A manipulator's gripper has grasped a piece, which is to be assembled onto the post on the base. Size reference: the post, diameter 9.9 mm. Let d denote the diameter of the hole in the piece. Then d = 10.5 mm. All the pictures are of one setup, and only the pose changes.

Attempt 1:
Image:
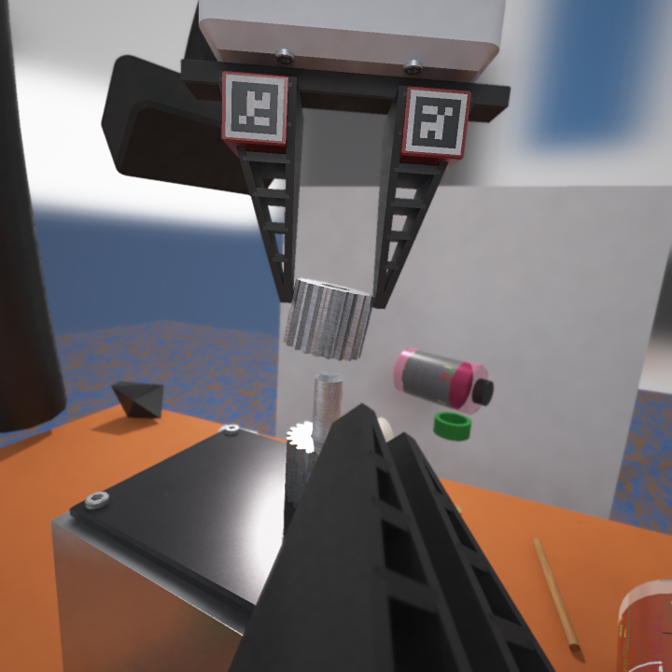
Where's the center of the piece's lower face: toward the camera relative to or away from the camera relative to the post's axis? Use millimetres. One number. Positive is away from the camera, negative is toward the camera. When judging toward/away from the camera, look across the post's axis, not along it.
3.6
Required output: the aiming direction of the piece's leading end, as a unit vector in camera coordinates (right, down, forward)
[-0.22, 0.96, 0.18]

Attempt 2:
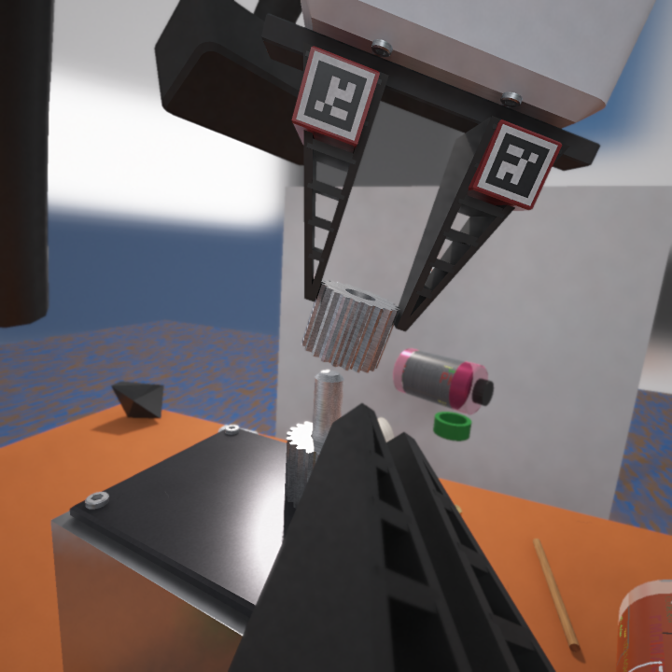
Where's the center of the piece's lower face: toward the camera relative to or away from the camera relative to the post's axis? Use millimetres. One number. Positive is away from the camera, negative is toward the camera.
1.7
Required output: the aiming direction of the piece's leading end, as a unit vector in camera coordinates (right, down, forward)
[-0.32, 0.91, 0.28]

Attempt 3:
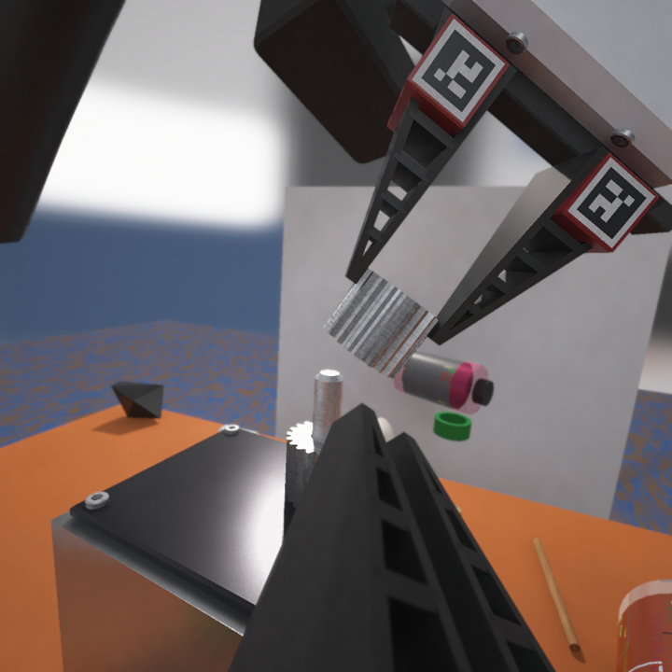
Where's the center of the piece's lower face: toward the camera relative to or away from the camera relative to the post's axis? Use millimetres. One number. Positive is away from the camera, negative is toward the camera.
-10.5
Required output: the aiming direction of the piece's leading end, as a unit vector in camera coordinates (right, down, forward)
[-0.59, 0.80, 0.15]

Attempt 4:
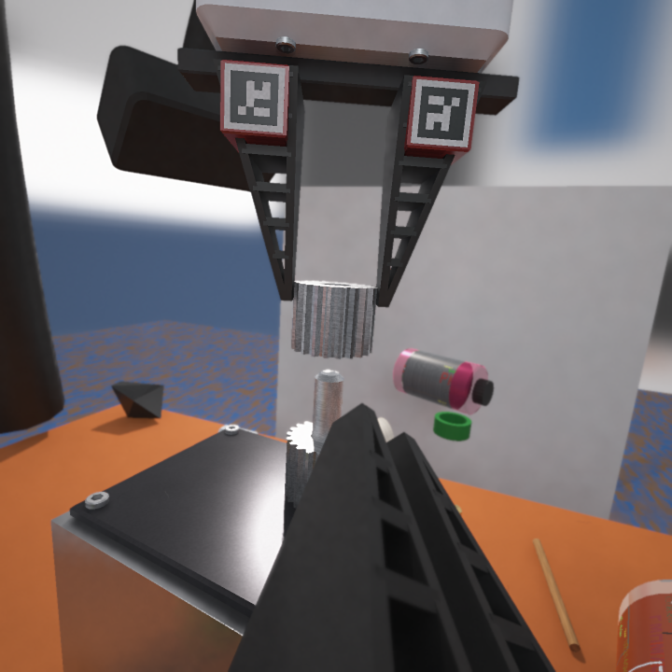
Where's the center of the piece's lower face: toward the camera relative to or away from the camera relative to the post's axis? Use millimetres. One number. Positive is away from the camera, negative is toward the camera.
0.0
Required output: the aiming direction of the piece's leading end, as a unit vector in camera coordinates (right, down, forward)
[-0.07, 0.98, 0.19]

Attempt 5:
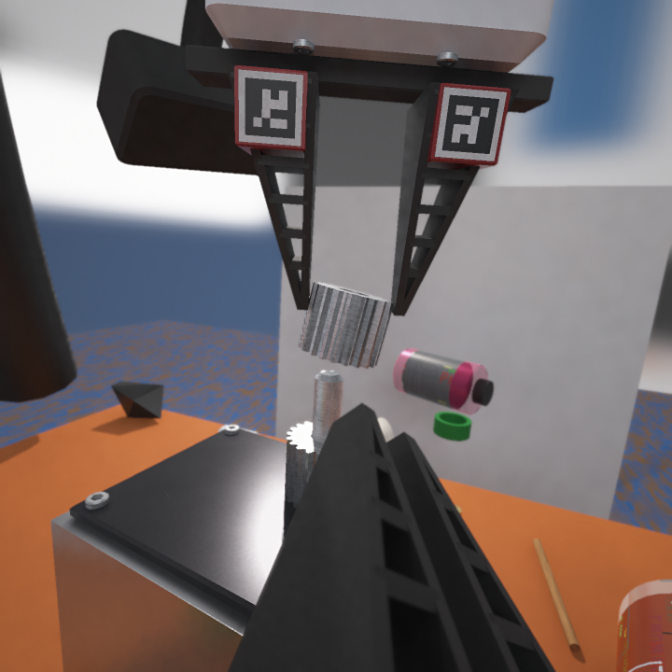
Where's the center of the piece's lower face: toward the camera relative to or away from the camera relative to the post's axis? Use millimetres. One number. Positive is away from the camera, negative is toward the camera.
-0.2
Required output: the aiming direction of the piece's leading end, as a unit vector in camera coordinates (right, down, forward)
[-0.25, 0.95, 0.17]

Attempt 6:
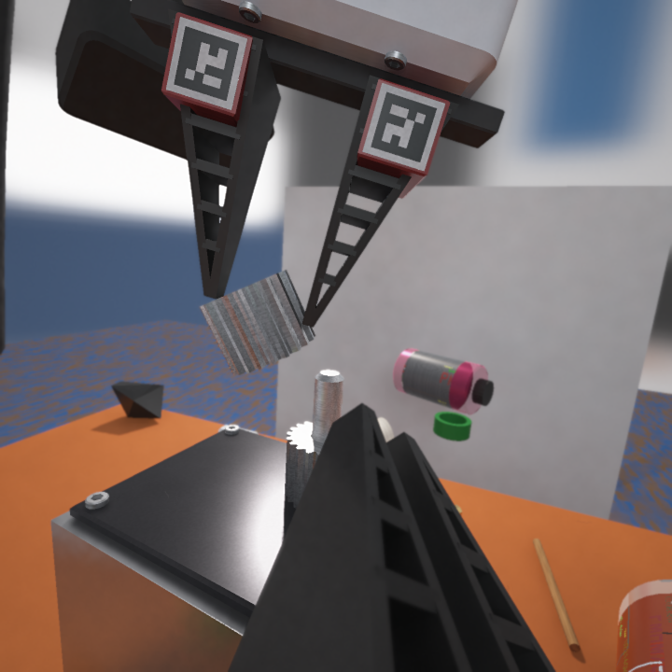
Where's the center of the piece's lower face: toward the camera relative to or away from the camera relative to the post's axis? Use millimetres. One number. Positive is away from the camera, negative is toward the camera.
-11.6
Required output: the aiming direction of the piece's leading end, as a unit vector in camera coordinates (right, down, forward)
[0.39, 0.90, 0.20]

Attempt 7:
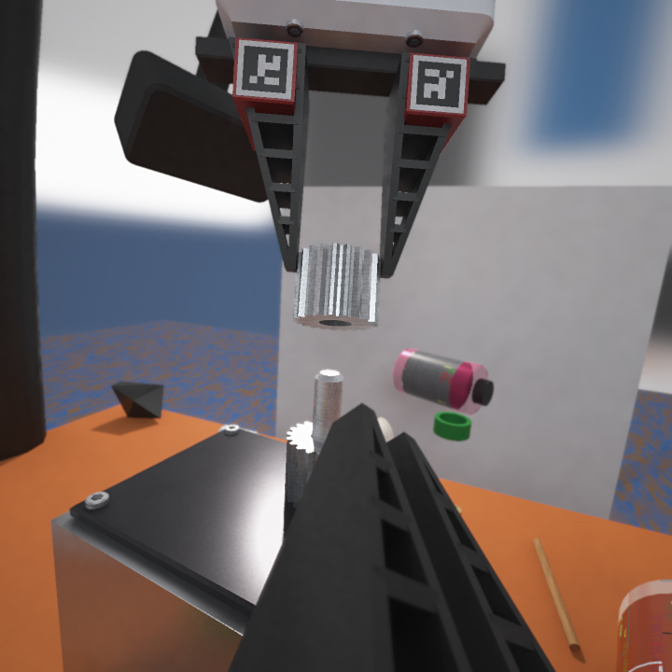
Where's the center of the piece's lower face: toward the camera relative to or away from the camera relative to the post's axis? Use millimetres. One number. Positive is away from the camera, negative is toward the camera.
-4.6
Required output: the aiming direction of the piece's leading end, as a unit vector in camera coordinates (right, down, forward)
[-0.06, 0.99, -0.15]

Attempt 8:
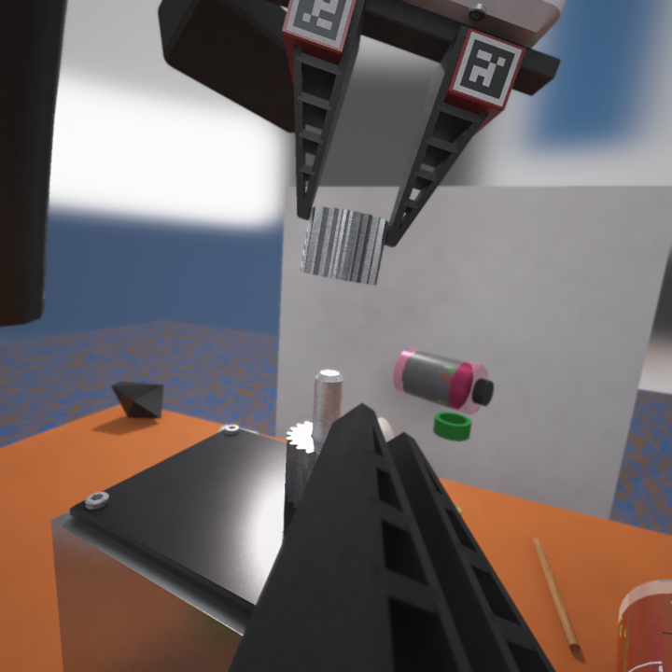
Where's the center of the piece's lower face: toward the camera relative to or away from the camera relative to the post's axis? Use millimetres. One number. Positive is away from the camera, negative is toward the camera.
10.8
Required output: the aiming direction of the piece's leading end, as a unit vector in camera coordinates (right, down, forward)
[-0.17, 0.97, 0.18]
